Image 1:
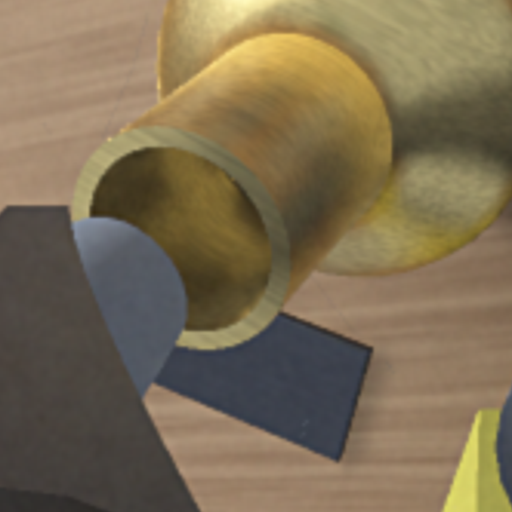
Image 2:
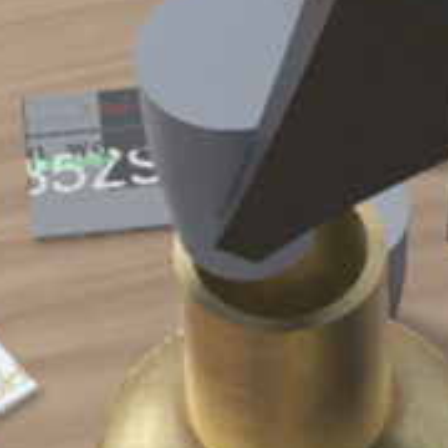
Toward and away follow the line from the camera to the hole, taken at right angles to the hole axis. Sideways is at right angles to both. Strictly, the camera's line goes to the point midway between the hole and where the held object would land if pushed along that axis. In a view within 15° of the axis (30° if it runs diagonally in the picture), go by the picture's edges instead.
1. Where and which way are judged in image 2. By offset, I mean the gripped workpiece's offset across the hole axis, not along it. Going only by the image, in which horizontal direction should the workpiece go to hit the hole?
Rightward
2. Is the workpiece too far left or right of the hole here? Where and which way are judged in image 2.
left
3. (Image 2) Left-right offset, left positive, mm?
3.9 mm
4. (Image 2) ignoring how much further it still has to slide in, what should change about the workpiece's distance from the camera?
make it farther
